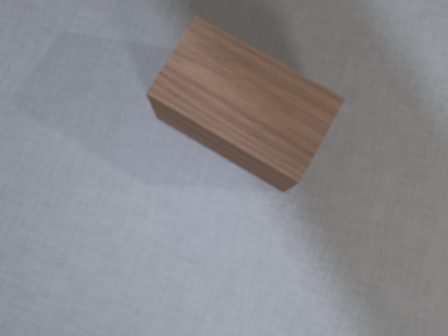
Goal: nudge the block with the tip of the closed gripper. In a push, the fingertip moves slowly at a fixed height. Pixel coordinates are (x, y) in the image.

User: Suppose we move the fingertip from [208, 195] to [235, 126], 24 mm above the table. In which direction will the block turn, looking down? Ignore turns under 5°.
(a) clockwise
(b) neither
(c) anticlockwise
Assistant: b
